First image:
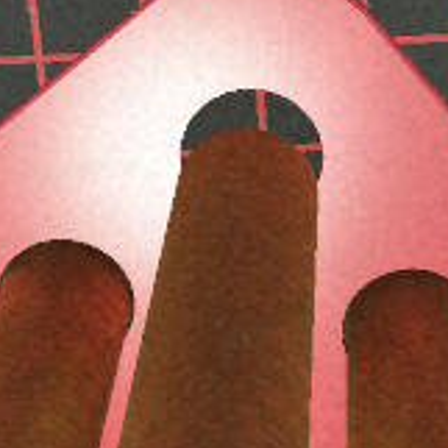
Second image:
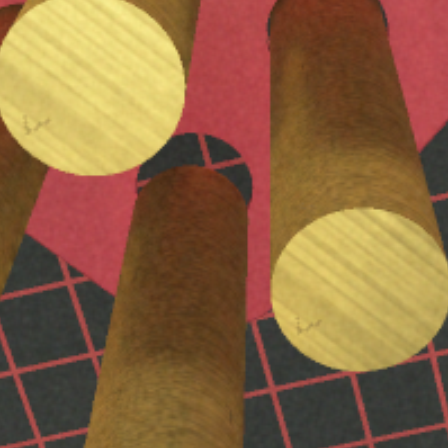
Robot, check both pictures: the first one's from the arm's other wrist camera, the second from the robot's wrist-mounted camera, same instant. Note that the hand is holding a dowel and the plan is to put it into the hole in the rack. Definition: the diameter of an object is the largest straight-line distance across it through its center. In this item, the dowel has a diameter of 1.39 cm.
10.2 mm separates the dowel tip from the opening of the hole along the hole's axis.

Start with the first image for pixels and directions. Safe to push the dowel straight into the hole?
Yes. It's lined up and straight, so slide it straight in.
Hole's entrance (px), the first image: (251, 156)
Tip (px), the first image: (247, 195)
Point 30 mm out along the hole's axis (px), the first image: (236, 283)
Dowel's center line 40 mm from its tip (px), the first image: (221, 394)
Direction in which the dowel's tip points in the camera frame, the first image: [0.02, -0.40, 0.92]
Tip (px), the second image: (190, 219)
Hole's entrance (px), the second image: (194, 187)
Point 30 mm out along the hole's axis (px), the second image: (181, 290)
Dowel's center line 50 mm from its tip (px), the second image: (166, 436)
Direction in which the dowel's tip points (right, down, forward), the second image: [0.00, -0.40, 0.92]
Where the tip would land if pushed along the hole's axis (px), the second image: (194, 188)
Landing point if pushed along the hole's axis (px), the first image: (251, 156)
